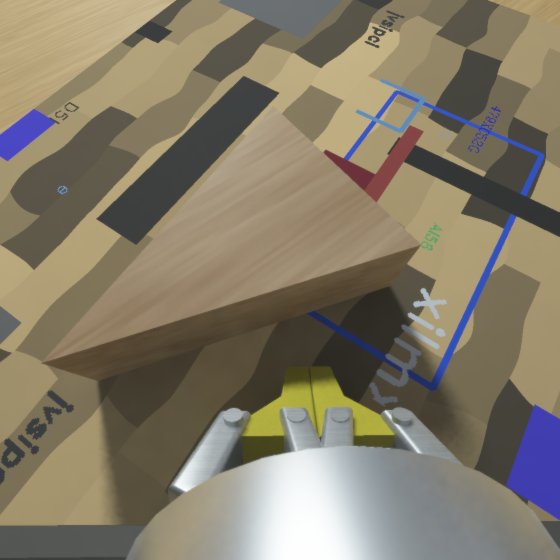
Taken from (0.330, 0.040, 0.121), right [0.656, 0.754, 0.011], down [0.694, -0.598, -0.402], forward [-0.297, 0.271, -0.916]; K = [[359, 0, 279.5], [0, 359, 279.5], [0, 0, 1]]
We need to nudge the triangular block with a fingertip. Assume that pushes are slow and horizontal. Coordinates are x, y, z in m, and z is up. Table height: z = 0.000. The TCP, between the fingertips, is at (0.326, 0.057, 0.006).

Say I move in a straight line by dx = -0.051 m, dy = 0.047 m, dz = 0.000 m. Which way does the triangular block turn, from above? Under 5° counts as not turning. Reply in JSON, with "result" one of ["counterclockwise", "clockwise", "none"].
{"result": "counterclockwise"}

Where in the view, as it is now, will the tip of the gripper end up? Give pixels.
(307, 201)

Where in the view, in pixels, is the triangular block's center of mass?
(258, 248)

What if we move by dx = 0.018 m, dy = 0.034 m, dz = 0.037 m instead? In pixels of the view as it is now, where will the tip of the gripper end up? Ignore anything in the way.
(485, 327)

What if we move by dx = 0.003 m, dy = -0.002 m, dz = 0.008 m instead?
(310, 396)
